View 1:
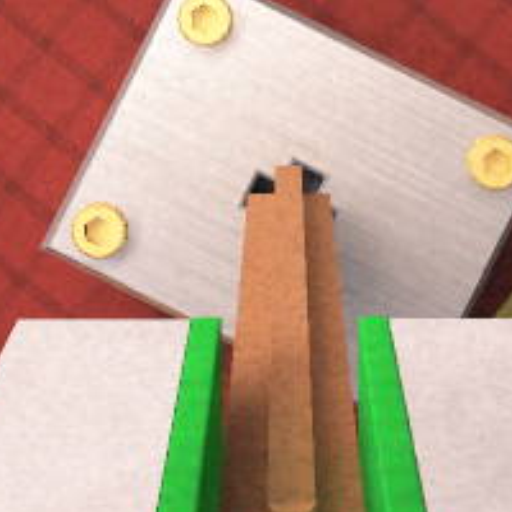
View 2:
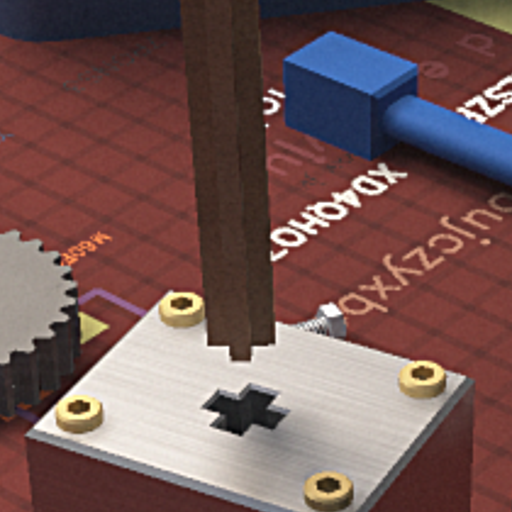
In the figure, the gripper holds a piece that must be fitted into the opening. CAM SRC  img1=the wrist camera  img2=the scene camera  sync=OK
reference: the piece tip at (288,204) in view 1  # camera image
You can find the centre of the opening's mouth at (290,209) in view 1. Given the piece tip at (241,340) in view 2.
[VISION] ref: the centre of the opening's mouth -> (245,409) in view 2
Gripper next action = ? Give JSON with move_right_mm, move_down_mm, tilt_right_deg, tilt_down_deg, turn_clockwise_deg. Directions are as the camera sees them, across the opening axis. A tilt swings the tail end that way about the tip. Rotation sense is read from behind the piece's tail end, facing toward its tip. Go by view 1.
{"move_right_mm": 0.3, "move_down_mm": 1.7, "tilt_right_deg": 0, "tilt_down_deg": -10, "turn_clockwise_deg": 27}
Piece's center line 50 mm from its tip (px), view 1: (290,379)
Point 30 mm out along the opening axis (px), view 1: (293,244)
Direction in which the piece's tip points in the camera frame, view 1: [0.02, -0.14, 0.99]
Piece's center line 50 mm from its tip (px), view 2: (221,36)
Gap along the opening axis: 10 mm
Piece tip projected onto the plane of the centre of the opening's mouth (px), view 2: (244,401)
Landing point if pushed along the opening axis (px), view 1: (288,195)
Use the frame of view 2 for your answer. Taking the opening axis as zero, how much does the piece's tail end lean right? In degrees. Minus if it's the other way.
-1.1
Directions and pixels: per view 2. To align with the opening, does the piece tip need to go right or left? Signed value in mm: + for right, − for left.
0
